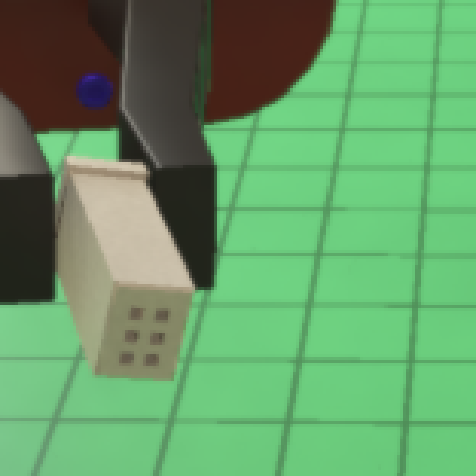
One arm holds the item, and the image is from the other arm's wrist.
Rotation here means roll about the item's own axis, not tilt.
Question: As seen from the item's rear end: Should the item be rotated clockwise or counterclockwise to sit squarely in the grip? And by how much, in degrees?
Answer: clockwise, 10°
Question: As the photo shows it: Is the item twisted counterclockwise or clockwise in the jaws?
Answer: clockwise
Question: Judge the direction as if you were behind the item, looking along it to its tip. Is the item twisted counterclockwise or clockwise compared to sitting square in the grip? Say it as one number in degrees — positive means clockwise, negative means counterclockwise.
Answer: -10
